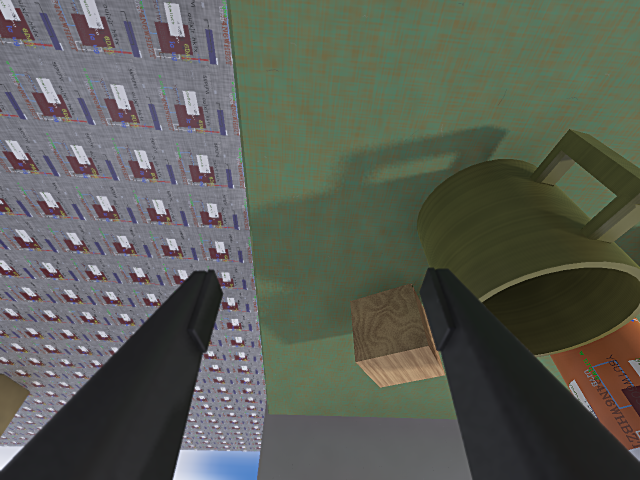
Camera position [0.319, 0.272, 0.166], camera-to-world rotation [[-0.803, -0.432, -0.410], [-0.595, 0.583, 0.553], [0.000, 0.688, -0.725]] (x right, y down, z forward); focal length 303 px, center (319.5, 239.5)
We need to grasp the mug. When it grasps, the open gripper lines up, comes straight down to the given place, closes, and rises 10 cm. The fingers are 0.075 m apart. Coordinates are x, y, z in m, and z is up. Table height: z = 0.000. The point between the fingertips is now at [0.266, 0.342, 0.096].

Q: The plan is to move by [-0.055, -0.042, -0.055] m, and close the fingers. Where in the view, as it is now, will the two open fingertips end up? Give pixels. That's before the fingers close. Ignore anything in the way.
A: [384, 192] and [536, 191]

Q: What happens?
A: A finger hits the mug on the way in.
